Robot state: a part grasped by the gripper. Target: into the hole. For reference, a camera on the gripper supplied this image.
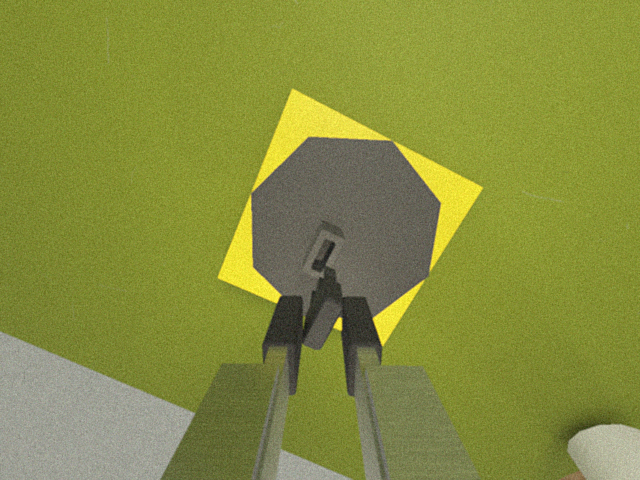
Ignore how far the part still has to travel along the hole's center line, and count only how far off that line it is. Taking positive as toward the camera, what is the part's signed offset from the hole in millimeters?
-9.8 mm
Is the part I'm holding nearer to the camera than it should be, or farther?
It's farther than it should be.
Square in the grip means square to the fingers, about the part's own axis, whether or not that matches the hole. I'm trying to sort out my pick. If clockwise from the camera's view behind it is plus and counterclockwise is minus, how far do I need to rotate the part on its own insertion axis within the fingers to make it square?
-25°
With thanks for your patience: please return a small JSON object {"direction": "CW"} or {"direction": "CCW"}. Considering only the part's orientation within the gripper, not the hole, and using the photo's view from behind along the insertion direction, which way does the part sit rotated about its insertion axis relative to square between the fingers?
{"direction": "CW"}
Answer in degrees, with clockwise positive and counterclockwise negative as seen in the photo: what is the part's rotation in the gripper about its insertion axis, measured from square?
+25°
